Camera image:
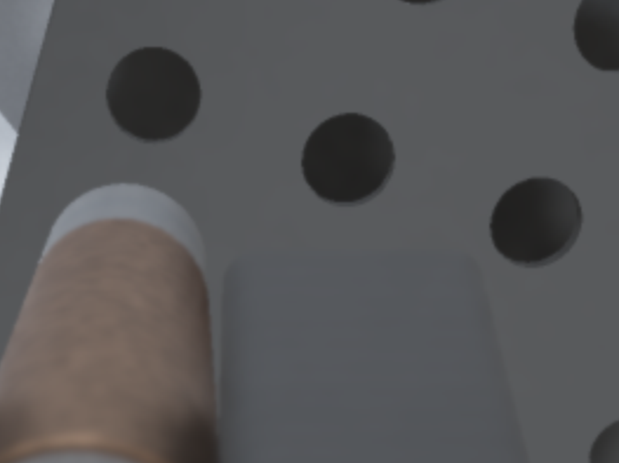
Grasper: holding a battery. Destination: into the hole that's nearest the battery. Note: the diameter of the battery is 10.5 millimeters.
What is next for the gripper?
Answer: It's lined up and straight, so guide it straight in.

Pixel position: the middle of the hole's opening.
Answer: (153, 95)

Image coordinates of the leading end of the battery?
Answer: (125, 262)

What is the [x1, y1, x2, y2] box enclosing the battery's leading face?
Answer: [49, 186, 202, 336]

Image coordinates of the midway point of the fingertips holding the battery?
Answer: (97, 436)

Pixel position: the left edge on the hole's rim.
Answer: (106, 95)

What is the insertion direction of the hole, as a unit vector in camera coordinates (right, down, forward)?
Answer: [0.00, -0.39, 0.92]

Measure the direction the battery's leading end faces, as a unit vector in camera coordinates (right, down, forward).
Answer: [0.00, -0.39, 0.92]

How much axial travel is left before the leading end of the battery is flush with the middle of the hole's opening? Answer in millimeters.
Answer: Hard to tell from nearly end-on: probably 69 to 87 mm. A look from the side would settle it.

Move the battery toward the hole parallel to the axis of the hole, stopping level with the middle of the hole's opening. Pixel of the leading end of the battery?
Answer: (153, 92)

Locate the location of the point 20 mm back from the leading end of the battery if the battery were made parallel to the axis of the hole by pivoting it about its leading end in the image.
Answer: (109, 360)
